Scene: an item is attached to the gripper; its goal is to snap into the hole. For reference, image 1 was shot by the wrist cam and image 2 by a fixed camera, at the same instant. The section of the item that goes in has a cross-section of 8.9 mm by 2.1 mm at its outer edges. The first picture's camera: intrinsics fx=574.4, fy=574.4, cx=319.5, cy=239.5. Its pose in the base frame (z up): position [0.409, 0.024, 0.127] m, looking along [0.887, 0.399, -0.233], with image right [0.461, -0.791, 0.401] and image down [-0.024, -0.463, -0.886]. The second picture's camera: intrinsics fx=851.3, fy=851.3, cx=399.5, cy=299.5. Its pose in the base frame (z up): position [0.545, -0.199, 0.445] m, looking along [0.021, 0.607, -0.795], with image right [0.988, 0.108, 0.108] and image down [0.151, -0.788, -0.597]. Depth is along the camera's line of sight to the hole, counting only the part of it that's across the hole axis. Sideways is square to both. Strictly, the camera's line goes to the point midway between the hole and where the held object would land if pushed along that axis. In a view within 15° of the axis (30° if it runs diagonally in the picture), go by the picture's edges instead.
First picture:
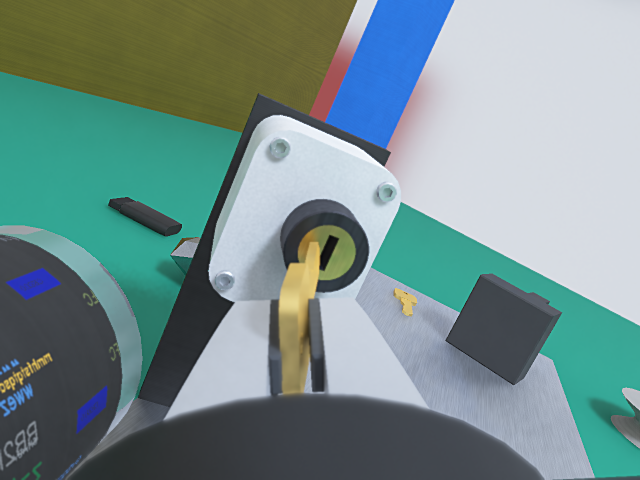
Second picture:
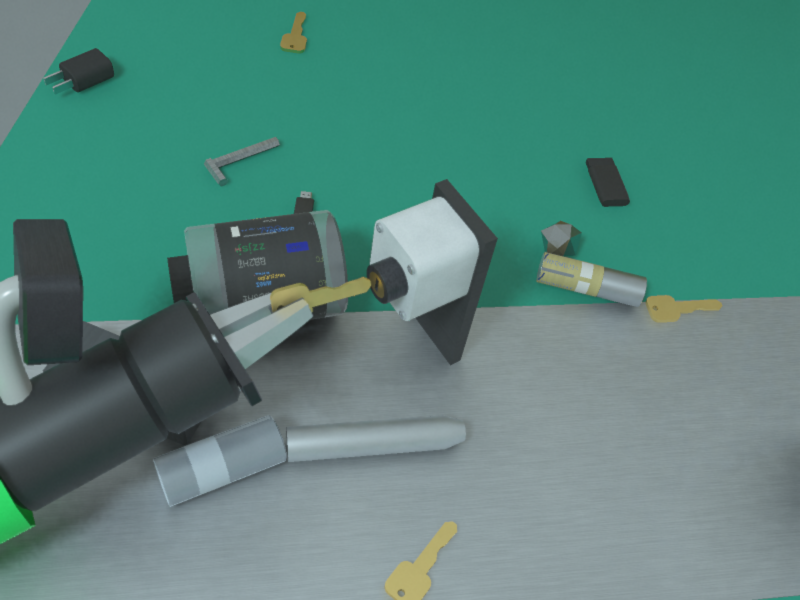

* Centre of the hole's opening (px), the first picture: [326, 253]
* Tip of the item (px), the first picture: [315, 253]
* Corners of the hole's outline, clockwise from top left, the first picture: [329, 234], [339, 238], [324, 271], [314, 267]
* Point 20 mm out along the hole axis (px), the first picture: [339, 282]
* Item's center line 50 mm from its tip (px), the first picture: [292, 344]
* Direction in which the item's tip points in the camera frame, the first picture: [0.07, -0.29, 0.96]
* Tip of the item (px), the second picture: [370, 282]
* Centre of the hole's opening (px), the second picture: [376, 284]
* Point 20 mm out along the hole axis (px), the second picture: [343, 298]
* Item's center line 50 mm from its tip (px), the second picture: [278, 307]
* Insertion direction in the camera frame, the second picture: [0.84, -0.37, 0.39]
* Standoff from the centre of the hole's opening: 2 mm
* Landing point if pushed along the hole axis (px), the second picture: [373, 281]
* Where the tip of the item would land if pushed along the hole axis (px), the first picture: [314, 250]

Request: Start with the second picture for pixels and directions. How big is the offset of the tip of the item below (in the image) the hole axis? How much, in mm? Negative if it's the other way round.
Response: -3

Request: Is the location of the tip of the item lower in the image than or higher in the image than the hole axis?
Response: Higher

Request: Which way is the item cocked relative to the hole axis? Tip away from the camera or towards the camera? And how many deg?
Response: Towards, 9°

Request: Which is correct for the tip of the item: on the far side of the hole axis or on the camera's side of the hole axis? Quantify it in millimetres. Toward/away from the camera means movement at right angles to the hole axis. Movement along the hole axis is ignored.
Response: Far side, 2 mm

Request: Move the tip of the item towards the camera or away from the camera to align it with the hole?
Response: Towards

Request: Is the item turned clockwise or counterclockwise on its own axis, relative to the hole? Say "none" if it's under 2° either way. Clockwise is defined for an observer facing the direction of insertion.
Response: Counterclockwise

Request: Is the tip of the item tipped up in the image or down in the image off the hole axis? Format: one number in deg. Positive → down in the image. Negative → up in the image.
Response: 7

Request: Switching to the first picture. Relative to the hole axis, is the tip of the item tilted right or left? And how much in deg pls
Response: Right, 10°
